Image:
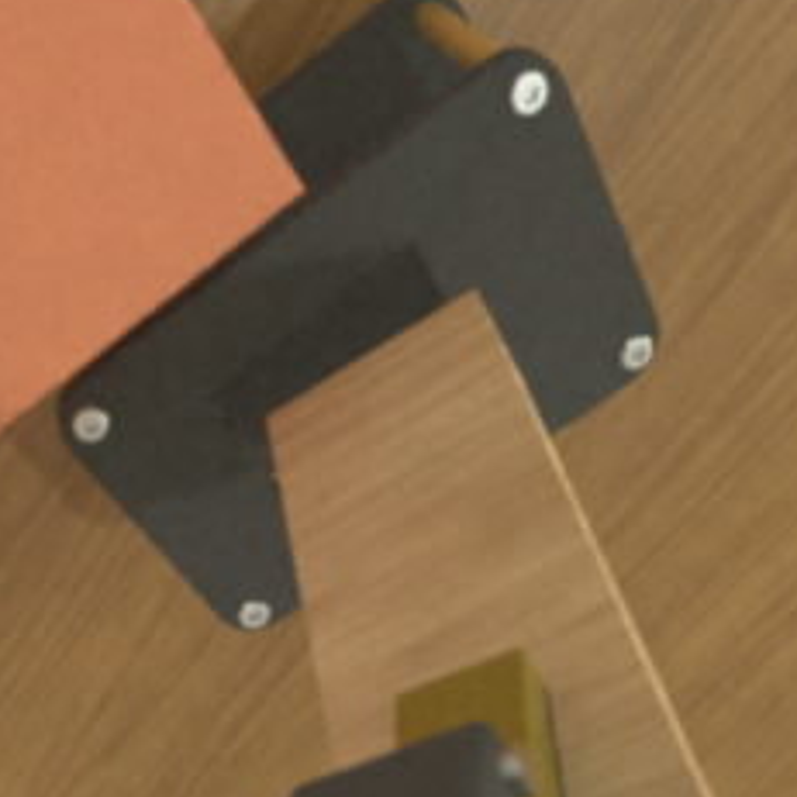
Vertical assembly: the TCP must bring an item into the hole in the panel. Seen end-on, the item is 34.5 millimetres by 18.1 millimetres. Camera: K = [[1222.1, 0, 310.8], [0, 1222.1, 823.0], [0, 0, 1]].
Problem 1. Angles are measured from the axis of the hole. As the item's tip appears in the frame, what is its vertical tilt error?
Tip tilted up

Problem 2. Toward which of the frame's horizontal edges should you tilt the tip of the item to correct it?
Toward the bottom edge

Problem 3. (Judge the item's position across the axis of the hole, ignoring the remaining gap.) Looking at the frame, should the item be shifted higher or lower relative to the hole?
Lower

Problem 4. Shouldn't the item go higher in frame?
No

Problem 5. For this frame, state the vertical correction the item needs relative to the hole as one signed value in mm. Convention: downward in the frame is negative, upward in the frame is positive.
-2.5 mm

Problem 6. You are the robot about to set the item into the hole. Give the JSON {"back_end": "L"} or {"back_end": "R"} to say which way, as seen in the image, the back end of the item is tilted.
{"back_end": "L"}

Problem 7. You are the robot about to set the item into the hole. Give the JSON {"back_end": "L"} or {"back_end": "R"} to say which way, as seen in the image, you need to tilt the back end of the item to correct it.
{"back_end": "R"}

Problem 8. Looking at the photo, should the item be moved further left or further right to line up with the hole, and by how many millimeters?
Further left, 4.4 mm

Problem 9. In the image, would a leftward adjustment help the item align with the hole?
Yes

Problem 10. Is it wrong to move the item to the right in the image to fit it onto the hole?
Yes
